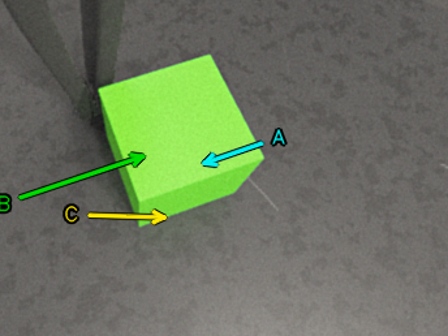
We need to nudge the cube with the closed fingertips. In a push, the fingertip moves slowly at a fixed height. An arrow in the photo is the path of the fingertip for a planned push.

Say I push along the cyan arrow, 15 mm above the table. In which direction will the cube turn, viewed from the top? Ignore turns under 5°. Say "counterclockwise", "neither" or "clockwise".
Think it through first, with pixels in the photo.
The push goes from (261, 143) to (204, 163).
In the photo, it goes mostly left.
The center of mass is at (172, 145). Projected to the push's height, it's at (170, 153).
The push's line passes below the center of mass.
Pushing left, below the center of mass, turns it clockwise.
Answer: clockwise
